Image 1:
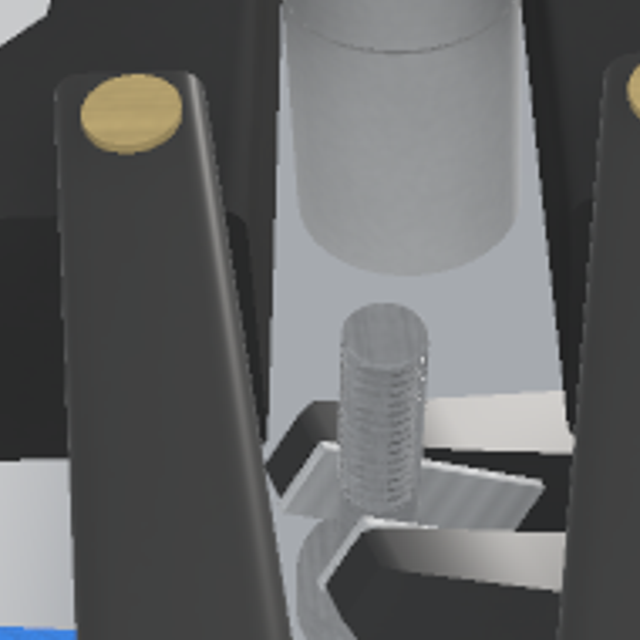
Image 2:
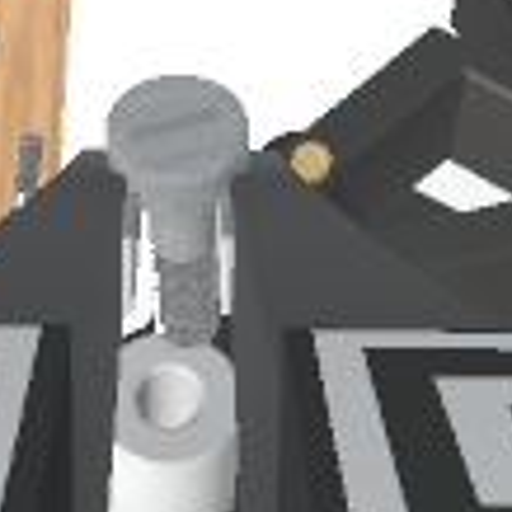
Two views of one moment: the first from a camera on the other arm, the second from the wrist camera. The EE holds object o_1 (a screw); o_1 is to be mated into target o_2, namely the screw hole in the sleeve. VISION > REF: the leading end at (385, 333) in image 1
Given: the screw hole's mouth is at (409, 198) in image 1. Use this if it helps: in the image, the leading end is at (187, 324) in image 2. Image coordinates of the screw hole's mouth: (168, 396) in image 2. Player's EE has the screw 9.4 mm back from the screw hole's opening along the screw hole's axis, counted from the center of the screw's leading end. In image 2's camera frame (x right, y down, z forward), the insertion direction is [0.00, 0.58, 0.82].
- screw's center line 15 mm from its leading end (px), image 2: (182, 231)
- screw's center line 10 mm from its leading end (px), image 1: (380, 433)
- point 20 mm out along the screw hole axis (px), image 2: (168, 294)
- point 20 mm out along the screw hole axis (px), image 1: (418, 409)
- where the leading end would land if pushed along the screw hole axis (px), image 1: (380, 229)

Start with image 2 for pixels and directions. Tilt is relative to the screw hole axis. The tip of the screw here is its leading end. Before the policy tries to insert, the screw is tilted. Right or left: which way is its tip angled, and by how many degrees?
Right, 2.3 degrees

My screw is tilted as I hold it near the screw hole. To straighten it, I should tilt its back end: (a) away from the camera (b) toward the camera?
b
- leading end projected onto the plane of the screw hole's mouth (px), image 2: (186, 370)

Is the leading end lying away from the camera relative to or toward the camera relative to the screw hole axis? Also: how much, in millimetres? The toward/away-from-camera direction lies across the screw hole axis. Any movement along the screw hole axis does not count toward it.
away, 2.9 mm

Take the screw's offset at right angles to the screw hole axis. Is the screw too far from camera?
Yes

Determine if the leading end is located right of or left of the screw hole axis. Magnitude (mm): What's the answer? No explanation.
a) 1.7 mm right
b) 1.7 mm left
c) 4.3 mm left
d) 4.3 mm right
a

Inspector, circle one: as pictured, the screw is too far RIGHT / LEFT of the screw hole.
Right

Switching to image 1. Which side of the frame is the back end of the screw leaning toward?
Left

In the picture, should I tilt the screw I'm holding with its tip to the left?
Yes
